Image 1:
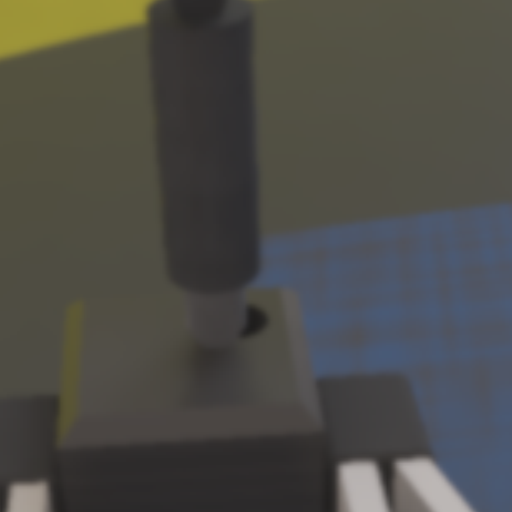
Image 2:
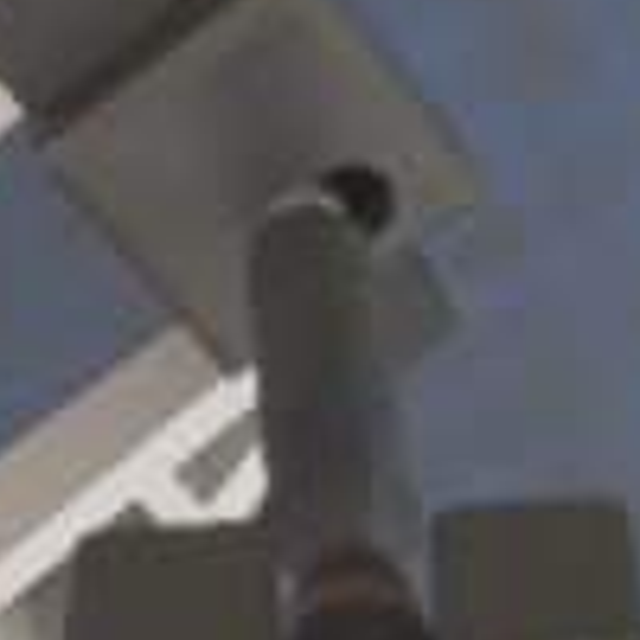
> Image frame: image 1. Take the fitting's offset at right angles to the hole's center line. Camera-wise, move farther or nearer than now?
Farther
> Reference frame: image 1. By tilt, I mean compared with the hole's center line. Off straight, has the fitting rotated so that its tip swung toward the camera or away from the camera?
Away from the camera
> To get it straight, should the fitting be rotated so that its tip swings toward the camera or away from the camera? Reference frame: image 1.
Toward the camera
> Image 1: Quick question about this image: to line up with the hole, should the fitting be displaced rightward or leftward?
It should be displaced rightward.
